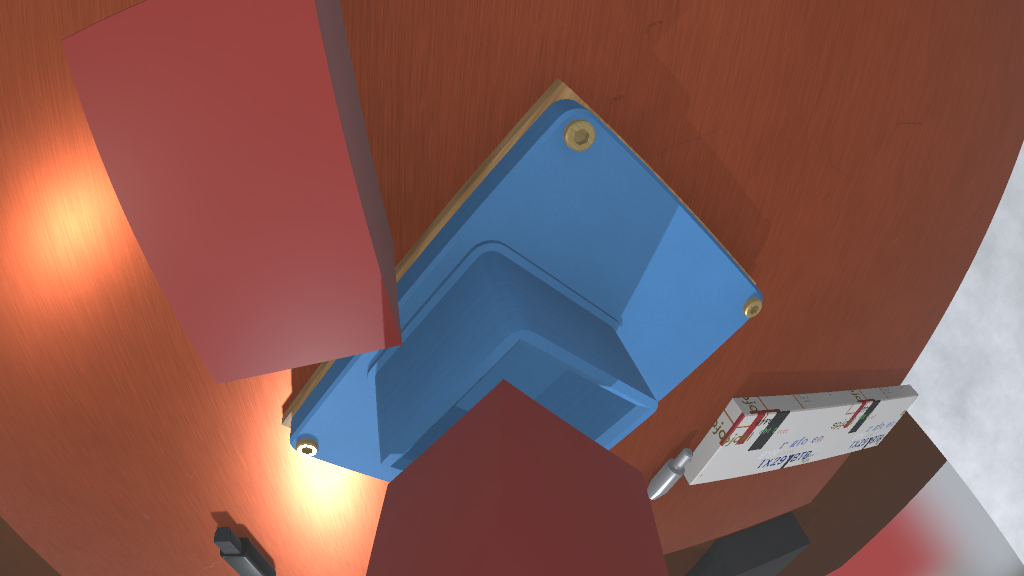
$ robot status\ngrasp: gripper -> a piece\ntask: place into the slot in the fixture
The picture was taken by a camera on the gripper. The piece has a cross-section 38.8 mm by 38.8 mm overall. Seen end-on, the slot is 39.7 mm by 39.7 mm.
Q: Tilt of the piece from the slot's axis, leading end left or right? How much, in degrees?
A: right, 11.3°

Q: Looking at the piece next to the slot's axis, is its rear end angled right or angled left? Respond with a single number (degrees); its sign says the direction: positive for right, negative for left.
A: -11.3

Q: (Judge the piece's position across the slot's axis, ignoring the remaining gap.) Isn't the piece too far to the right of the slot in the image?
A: No

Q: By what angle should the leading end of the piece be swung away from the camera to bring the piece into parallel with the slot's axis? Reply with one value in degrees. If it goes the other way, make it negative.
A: -12.7

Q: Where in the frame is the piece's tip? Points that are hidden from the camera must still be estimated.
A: (513, 481)

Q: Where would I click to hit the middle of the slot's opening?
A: (525, 439)

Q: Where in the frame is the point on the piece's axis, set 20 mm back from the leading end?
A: (513, 558)

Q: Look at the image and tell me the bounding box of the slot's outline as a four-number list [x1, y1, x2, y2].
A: [402, 349, 640, 500]

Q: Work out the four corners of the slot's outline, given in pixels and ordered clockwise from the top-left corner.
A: (402, 464), (521, 349), (640, 411), (528, 500)

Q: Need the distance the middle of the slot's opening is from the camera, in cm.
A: 11.6 cm

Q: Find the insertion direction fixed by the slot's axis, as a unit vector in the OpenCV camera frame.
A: [-0.24, -0.57, 0.79]

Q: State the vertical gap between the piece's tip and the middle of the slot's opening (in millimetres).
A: 10.0 mm

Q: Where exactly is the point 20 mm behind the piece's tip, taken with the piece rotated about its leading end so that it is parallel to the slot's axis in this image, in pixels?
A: (538, 564)

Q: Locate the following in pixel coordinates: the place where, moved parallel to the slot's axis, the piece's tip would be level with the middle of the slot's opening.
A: (503, 445)

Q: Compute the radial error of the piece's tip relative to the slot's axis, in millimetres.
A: 5.2 mm
